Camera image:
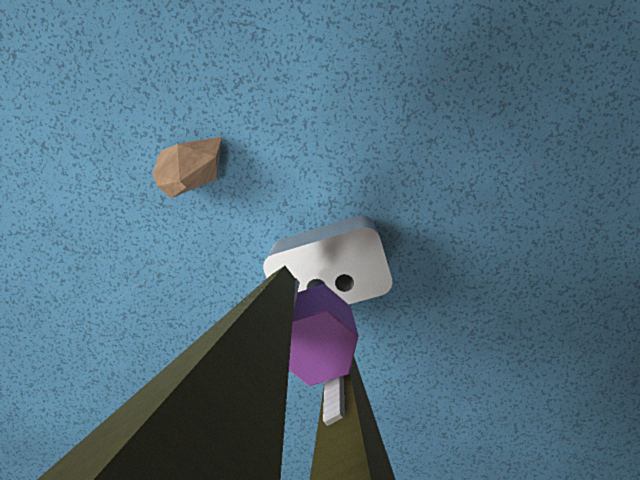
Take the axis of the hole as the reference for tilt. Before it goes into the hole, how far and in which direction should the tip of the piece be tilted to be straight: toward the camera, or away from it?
6.2° toward the camera
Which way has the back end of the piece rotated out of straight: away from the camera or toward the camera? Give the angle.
Toward the camera, 6.2°
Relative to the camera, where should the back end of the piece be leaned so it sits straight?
Away from the camera
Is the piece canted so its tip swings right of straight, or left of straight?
Left
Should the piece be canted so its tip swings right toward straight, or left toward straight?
Right
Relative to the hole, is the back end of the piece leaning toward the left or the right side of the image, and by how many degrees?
Toward the right side, 3.2 degrees
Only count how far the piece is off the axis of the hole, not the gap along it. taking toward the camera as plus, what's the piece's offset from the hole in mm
+3.8 mm
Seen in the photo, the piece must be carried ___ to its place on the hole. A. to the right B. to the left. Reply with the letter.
A
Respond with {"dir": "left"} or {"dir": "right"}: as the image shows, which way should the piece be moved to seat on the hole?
{"dir": "right"}
